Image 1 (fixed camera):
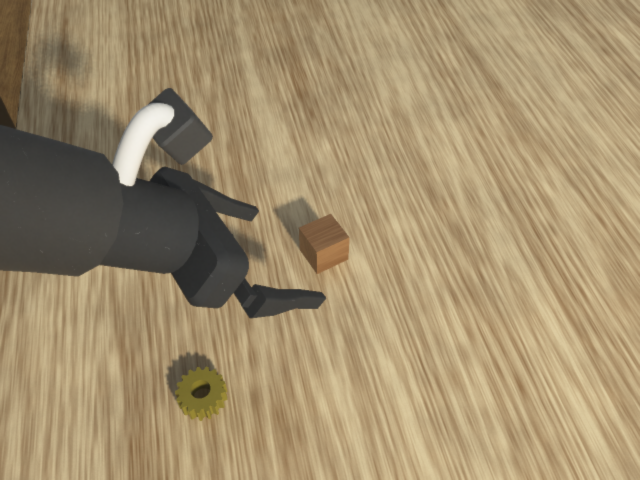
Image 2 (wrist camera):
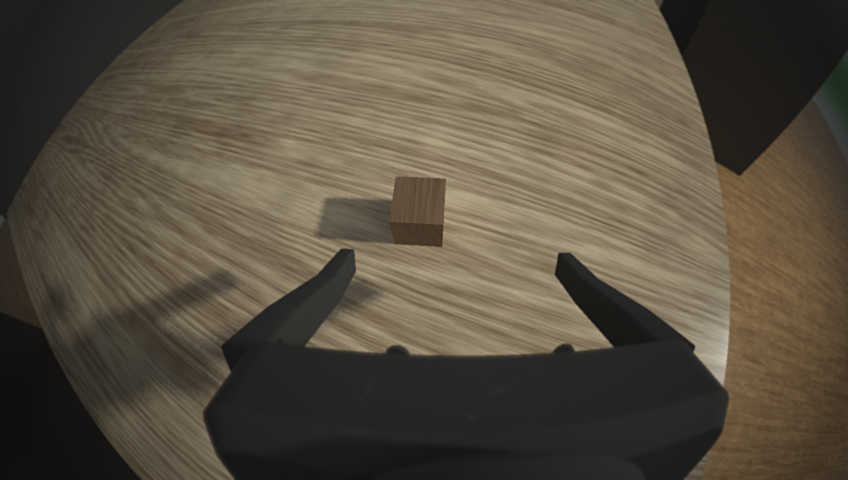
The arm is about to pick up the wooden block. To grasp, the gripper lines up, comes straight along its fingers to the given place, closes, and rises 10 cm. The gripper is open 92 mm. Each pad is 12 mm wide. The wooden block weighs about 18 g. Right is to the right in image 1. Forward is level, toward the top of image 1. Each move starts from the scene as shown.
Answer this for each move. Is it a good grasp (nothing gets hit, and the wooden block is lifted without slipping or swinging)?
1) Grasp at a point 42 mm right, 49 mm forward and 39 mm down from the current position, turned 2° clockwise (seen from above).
Yes
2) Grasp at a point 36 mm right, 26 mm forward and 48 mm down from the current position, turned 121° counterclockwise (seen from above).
No
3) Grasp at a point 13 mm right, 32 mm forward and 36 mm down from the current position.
No
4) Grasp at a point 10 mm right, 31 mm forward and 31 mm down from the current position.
No
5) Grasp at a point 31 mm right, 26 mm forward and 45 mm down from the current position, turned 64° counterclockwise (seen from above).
No
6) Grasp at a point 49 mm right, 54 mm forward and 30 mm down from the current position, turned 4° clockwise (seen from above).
Yes
